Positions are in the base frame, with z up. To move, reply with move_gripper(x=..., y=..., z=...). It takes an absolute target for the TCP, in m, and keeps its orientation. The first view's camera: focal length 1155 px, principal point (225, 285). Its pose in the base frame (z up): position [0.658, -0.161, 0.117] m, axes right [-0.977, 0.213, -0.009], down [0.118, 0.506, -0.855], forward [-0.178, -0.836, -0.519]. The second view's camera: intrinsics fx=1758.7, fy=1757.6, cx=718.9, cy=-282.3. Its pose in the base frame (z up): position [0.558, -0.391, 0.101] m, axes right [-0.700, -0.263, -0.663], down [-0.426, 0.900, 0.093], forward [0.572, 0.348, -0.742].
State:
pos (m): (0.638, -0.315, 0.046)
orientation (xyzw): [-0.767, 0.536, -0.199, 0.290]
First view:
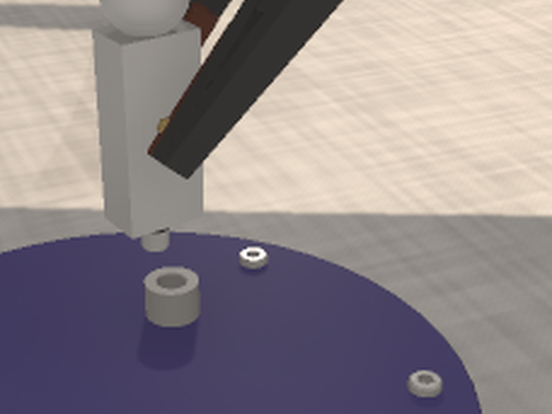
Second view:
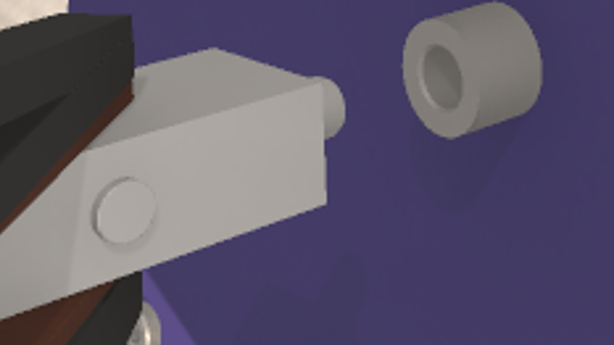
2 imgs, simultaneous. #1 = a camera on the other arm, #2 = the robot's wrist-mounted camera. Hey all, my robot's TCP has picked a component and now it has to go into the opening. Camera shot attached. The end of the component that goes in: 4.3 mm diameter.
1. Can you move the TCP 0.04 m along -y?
move_gripper(x=0.638, y=-0.355, z=0.046)
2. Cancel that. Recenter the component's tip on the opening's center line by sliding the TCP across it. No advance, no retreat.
move_gripper(x=0.635, y=-0.317, z=0.046)
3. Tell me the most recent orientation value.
[-0.767, 0.536, -0.199, 0.290]
